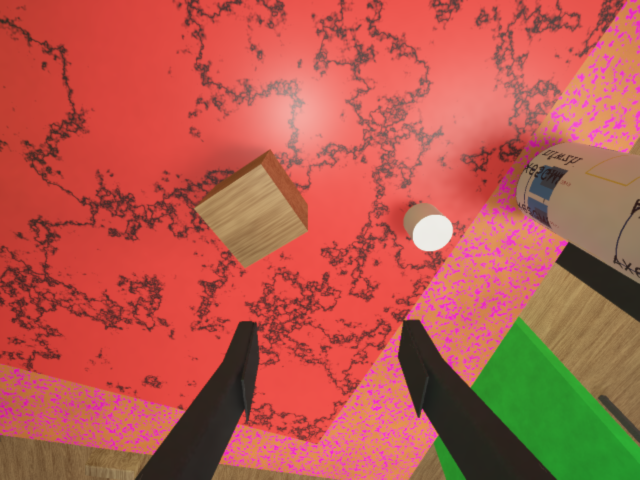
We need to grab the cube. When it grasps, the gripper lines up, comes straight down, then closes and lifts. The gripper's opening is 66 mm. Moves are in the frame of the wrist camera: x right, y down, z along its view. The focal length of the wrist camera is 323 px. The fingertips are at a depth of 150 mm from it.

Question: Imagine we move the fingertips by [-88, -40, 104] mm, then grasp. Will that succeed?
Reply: No.

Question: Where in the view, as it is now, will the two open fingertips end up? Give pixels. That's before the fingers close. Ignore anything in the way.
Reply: [171, 247] and [256, 247]

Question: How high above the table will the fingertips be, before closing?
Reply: 26 mm
